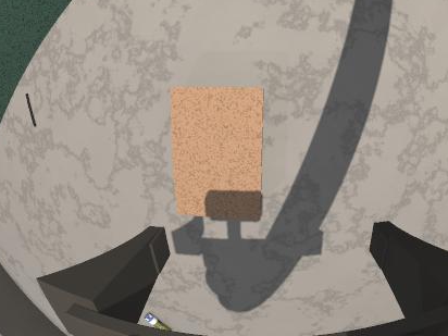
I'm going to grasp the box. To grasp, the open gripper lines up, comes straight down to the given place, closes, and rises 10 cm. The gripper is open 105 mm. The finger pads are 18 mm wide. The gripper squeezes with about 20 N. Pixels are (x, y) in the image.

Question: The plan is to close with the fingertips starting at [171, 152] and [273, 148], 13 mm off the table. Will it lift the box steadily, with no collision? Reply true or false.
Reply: true
